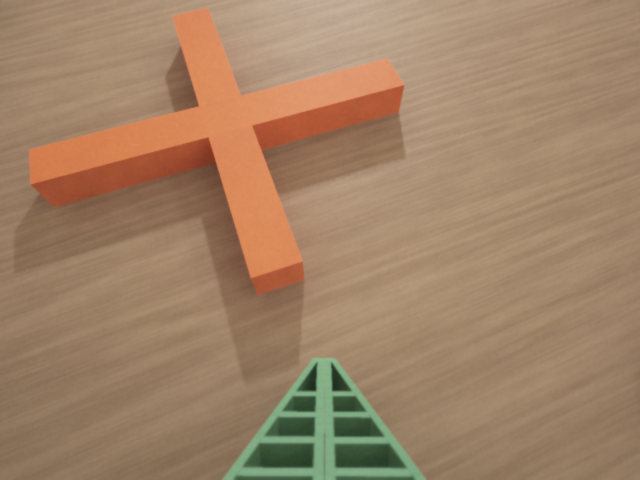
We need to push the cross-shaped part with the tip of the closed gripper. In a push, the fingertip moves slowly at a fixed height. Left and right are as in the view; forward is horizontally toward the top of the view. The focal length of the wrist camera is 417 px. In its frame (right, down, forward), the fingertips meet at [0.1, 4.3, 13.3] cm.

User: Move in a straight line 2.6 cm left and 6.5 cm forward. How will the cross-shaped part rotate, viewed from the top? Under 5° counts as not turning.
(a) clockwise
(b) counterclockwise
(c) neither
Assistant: c

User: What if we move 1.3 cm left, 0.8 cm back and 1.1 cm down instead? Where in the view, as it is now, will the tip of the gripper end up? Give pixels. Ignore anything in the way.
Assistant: [284, 406]
